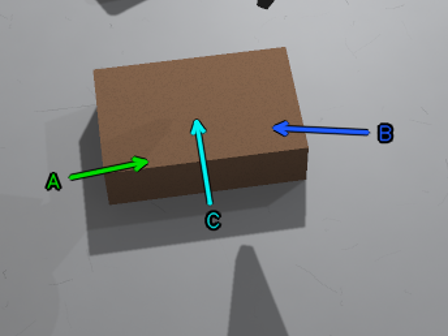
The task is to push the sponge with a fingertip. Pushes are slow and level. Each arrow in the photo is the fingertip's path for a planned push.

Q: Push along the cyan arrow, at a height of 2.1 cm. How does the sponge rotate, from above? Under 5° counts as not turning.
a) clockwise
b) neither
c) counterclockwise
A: b
